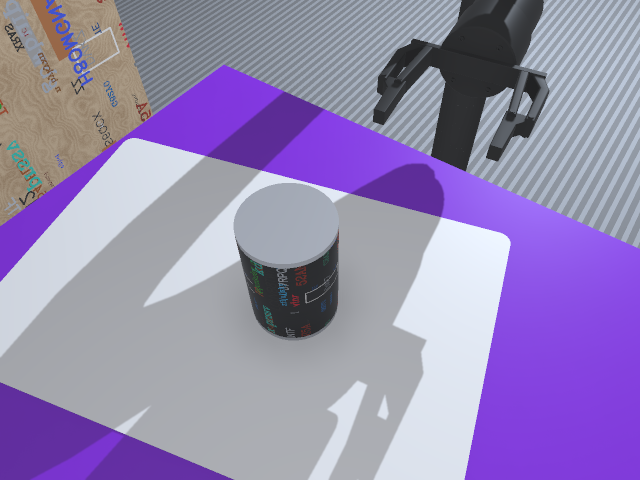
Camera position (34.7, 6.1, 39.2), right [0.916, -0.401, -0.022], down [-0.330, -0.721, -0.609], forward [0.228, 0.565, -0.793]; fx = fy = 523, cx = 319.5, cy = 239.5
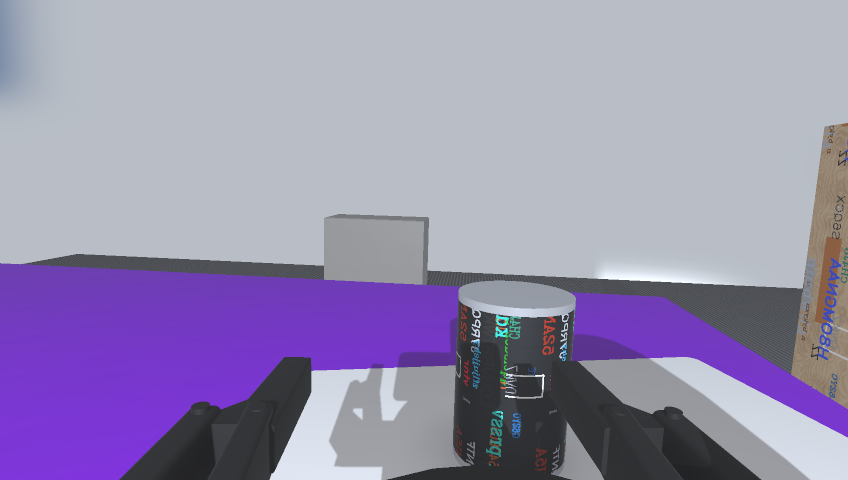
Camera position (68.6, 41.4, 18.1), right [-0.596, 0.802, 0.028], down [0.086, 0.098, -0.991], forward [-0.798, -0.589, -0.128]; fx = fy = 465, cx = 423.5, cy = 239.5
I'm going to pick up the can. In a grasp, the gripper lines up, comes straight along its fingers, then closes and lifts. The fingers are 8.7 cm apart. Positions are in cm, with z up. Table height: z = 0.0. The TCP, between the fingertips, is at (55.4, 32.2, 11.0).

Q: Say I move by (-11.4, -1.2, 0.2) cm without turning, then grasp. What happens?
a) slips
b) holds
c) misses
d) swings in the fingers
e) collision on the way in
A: a

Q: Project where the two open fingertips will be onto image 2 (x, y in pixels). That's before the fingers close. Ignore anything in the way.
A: (456, 303) and (606, 306)
